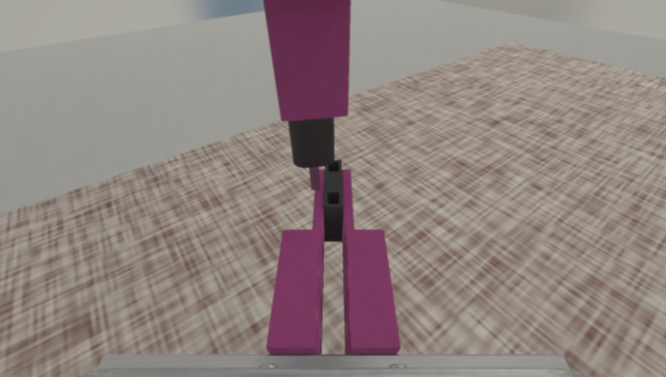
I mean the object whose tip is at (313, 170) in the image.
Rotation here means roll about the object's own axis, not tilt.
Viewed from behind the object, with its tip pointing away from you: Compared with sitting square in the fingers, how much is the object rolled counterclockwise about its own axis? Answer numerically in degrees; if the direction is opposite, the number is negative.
0.0
